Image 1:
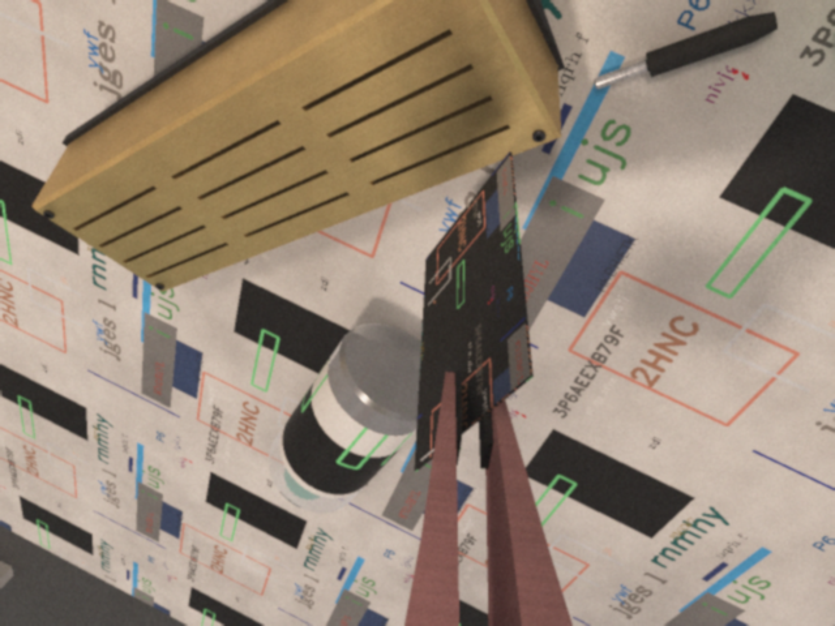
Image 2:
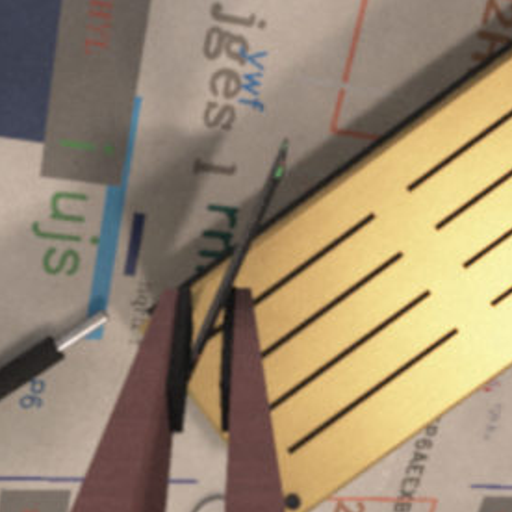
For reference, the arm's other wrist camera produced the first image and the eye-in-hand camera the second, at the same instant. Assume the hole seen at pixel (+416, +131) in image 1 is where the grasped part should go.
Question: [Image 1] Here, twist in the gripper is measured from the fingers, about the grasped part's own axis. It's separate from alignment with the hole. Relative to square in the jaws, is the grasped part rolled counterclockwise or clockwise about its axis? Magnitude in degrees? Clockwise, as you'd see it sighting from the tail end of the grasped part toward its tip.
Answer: Clockwise, 25°

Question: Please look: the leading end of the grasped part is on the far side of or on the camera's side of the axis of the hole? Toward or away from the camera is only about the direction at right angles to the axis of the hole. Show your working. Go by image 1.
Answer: Tip at [465, 209], hole at [416, 131]
Gap along the axis ≈ 13.3 mm
Pushed straight in, it lands at [467, 182]
Its miss has a component of 45.5 px away from the camera
Scale that way ≈ 2.23 px/mm
Offset = 45.5 / 2.23 = 20.4 mm
=> Far side

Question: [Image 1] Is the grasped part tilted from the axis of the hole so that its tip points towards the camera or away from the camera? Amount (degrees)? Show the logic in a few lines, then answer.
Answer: If it were straight, the grasped part would be seen about 47° from end-on
It's seen about 39° from end-on
Its tail end leans 47 - 39 = 8° towards the camera, so its tip points away from the camera
=> Away, 8°

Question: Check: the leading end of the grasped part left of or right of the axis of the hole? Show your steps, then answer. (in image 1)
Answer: Tip at [465, 209], hole at [416, 131]
Gap along the axis ≈ 13.3 mm
Pushed straight in, it lands at [467, 182]
Its miss has a component of 55.6 px right
Scale that way ≈ 2.93 px/mm
Offset = 55.6 / 2.93 = 19.0 mm
=> Right

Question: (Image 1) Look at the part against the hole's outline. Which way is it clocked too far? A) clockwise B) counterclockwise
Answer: B

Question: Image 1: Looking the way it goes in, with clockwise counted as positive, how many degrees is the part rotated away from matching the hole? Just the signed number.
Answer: -29

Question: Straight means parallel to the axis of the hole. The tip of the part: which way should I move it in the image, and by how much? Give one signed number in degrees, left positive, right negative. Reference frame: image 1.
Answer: -2°

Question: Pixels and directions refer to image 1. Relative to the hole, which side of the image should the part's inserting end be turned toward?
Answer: Right
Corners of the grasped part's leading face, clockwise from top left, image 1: [507, 154], [509, 155], [429, 256], [427, 256]
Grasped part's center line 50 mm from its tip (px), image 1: [465, 320]
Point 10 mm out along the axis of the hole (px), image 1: [413, 152]
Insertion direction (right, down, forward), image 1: [0.09, -0.83, 0.55]
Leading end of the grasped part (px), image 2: [241, 240]
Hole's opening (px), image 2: [317, 315]
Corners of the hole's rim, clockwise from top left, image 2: [231, 373], [398, 251], [403, 257], [236, 379]
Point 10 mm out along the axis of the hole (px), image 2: [319, 320]
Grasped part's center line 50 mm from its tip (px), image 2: [225, 284]
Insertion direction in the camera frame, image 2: [0.00, -0.07, 1.00]
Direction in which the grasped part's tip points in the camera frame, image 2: [0.03, -0.21, 0.98]
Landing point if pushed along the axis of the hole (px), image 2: [242, 239]
